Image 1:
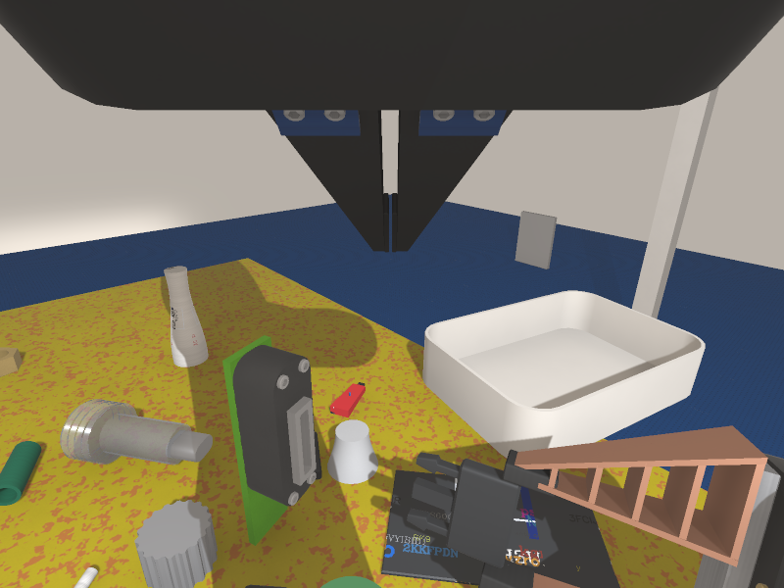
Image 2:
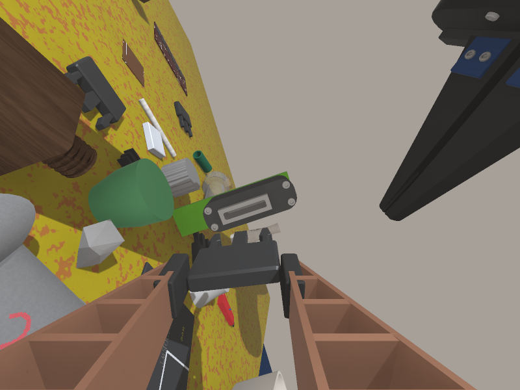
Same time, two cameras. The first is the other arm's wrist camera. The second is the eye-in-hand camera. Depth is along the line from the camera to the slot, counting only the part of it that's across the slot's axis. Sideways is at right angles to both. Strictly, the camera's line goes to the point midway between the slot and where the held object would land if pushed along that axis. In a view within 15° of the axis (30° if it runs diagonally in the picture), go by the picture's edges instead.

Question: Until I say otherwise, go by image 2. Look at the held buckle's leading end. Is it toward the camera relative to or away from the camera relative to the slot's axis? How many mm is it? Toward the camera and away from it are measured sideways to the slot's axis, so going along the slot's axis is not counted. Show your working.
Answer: Image 2: leading end at (241, 234), slot at (245, 209)
Image 1: leading end at (413, 486), slot at (306, 443)
Let g be the gap along the axis, d the offset away from image 2's camera, and s the offset to the right in image 2
s ≈ 0.0 mm
In image 2 it looks 13.3 mm out along the axis: 0.29 g + 0.96 d = 13.3
In image 1 it looks 46.1 mm out along the axis: 0.88 g + 0.45 d - 0.17 s = 46.1
Solving: g = 53.6 mm, d = -2.3 mm
Answer: toward, 2.3 mm

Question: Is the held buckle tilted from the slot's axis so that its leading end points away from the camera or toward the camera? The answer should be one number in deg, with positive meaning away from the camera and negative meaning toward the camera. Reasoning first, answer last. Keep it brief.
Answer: If it were straight, the held buckle would be seen about 23° from end-on
It's seen about 26° from end-on
Its back end leans 26 - 23 = 3° away from the camera, so its leading end points toward the camera
Answer: -3

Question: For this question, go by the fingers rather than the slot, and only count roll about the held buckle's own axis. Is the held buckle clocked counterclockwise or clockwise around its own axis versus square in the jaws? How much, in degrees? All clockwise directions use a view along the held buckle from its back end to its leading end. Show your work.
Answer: Across its leading end, its midline runs from (214, 237) to (268, 231)
Square in the fingers, that would run from (214, 234) to (268, 234)
So it's rolled about 8° counterclockwise
Answer: counterclockwise, 8 deg

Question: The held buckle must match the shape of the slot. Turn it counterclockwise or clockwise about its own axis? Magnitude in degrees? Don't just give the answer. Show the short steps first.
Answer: Across its leading end, its midline runs from (214, 237) to (268, 231)
Matched to the slot, that would run from (216, 242) to (267, 226)
So it's rolled about 11° clockwise
Answer: counterclockwise, 11 deg
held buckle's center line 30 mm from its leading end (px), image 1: (488, 514)
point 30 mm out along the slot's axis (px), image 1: (364, 465)
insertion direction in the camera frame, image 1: [-0.90, -0.18, 0.40]
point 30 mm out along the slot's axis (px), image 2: (243, 223)
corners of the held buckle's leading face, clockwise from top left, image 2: (214, 233), (267, 227), (268, 235), (215, 241)
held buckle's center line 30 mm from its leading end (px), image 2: (235, 266)
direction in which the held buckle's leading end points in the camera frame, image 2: [0.00, -0.28, 0.96]
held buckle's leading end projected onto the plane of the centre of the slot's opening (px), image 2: (245, 207)
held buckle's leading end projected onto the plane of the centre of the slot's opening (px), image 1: (303, 443)

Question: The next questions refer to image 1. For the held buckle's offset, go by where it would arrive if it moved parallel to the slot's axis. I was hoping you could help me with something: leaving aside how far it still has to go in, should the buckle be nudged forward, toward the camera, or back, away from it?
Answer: back

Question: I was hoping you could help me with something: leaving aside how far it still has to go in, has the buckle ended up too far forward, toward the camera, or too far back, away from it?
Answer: forward
